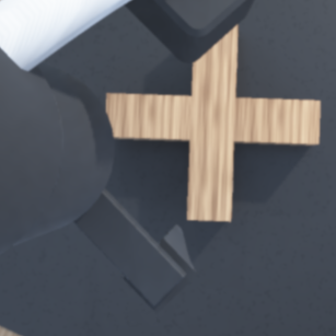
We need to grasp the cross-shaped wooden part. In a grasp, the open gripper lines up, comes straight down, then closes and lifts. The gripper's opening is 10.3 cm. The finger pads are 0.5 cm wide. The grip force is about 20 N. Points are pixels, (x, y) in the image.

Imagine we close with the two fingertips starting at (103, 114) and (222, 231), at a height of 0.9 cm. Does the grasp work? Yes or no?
No
